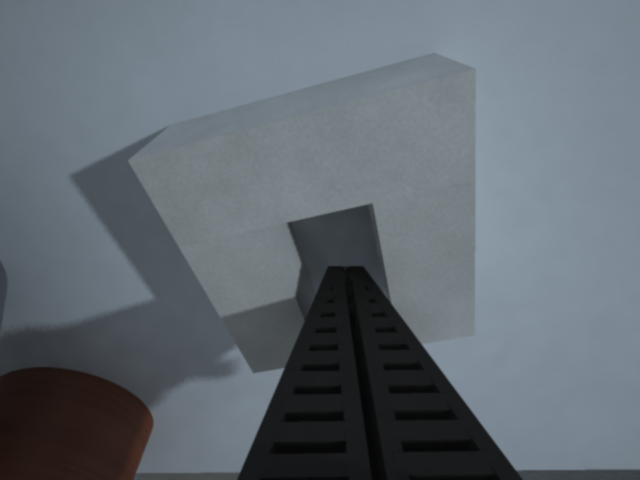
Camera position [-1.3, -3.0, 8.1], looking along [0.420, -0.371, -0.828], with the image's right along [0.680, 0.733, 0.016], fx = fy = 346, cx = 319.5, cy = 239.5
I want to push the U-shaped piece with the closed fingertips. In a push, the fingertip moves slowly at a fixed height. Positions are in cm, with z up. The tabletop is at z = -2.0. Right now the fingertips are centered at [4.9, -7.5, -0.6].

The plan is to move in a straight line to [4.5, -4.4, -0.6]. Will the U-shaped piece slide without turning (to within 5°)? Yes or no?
No
